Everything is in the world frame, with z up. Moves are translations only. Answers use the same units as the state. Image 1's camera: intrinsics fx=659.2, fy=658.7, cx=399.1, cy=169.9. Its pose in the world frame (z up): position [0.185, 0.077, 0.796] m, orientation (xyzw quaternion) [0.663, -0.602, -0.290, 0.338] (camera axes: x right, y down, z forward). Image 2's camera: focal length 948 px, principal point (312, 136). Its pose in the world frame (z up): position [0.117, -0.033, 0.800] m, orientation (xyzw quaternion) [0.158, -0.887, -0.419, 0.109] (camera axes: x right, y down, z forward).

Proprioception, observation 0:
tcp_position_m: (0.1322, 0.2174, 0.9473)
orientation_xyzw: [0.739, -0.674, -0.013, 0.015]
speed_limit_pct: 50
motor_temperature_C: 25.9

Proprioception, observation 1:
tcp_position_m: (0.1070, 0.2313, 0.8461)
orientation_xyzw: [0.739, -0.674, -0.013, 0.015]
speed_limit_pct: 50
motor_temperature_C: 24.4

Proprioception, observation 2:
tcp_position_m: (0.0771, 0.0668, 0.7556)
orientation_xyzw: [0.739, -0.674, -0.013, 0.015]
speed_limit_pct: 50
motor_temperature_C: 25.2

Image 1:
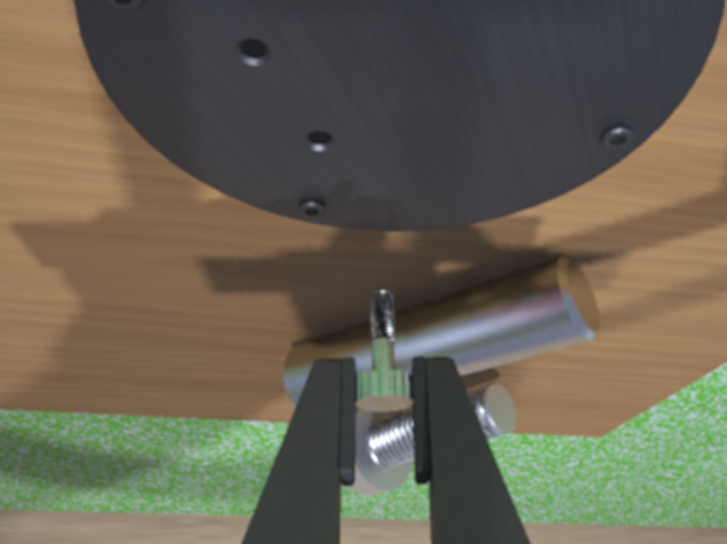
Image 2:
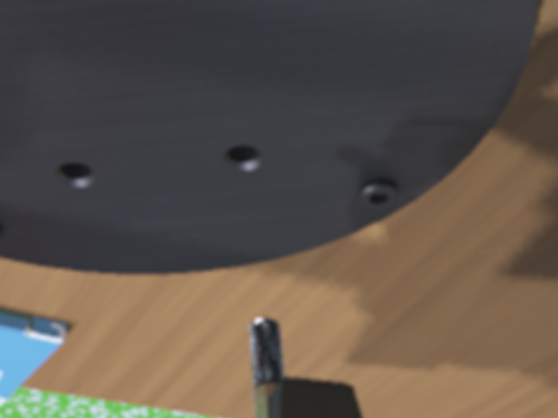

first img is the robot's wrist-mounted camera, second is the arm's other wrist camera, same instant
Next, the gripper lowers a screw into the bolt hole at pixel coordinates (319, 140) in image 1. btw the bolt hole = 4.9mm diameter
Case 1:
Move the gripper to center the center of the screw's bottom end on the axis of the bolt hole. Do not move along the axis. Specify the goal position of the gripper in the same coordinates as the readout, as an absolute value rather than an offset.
(0.0750, 0.0796, 0.7556)
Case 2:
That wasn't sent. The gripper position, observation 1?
(0.1070, 0.2313, 0.8461)
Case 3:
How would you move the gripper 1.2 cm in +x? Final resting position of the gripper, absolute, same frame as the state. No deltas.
(0.0891, 0.0668, 0.7556)
